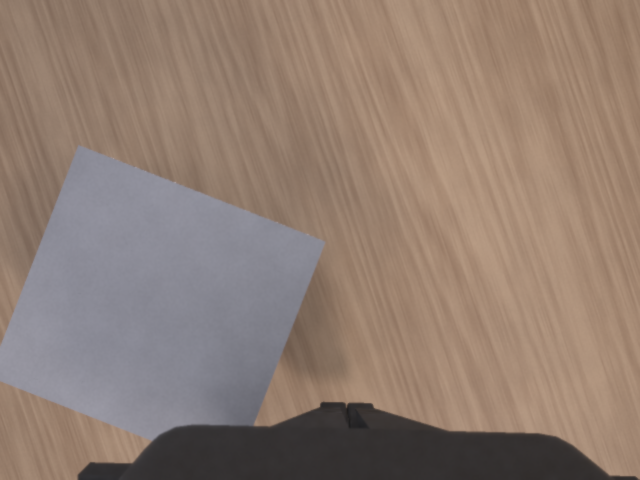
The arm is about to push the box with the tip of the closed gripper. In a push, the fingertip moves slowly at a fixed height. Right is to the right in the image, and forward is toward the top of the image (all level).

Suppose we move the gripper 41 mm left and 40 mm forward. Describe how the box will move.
It slides, and turns counterclockwise by about 15° (seen from above).

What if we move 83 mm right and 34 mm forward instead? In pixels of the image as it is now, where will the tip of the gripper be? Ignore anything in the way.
(587, 315)
